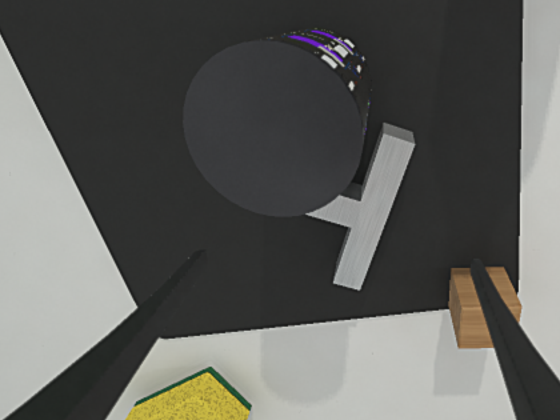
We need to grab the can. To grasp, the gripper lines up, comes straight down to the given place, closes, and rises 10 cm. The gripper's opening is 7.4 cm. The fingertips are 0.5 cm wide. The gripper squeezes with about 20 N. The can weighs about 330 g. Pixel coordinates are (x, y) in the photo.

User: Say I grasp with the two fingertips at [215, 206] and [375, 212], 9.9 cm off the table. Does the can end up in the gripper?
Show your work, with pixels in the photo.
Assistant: Way in: clear.
Between the pads: nothing. They close 0.5 cm to the side of it.
Answer: No.
